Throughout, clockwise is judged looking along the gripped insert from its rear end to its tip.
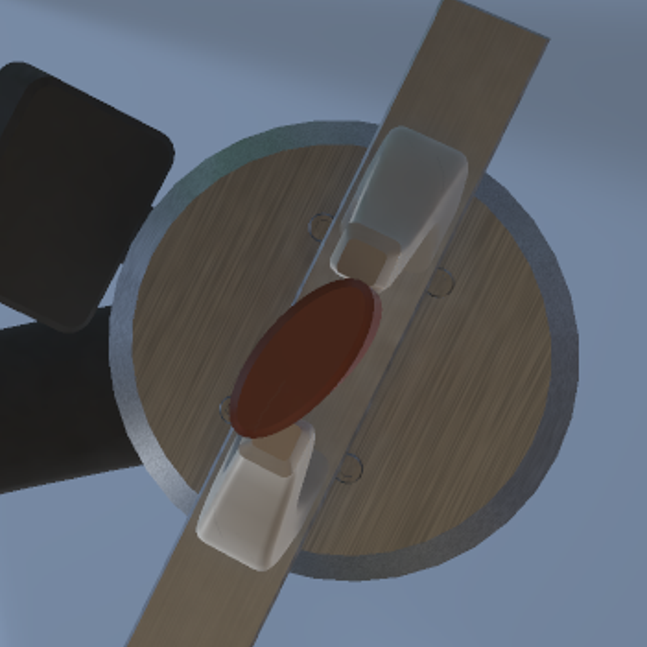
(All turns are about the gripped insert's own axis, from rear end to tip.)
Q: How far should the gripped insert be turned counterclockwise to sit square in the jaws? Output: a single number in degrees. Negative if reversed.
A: -14

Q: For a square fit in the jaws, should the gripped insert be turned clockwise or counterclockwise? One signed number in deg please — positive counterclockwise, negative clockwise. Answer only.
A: -14

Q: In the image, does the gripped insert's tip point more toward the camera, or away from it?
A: Toward
